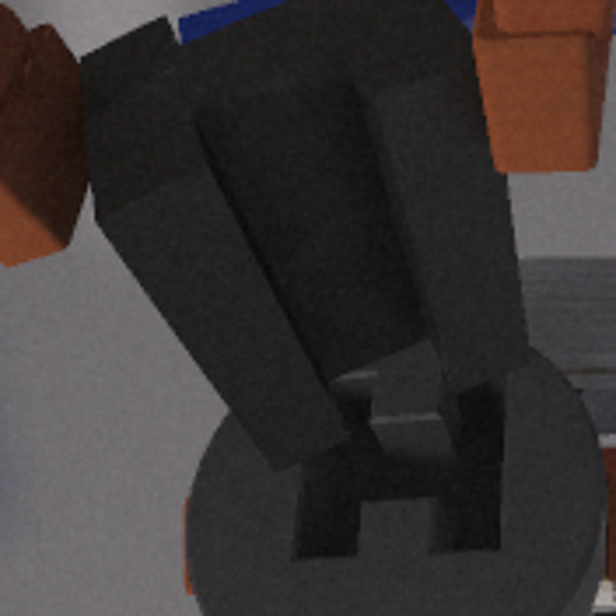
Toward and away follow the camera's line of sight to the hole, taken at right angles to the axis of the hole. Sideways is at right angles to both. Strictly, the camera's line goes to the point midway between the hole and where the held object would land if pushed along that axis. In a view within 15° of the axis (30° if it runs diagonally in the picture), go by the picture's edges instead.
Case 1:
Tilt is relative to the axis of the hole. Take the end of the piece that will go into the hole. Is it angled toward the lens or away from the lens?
Toward the lens
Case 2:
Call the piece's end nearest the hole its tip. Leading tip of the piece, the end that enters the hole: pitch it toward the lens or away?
Away
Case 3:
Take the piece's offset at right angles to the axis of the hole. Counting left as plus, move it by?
4 mm
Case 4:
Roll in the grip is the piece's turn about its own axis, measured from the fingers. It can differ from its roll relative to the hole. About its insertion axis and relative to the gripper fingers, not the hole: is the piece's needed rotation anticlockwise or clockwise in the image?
clockwise
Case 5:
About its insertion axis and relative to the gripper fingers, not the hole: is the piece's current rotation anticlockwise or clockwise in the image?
anticlockwise
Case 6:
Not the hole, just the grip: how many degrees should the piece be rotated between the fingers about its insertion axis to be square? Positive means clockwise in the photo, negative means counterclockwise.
24°
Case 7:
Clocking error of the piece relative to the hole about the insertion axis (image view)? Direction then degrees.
CCW 24 deg
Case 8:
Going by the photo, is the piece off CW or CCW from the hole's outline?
It's off 24° CCW.
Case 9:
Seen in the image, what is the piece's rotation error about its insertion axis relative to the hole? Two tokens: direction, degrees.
anticlockwise 24
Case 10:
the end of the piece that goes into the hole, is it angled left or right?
left
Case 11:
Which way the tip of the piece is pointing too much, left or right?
It points too much to the left.
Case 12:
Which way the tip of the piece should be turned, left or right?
It should be turned to the right.
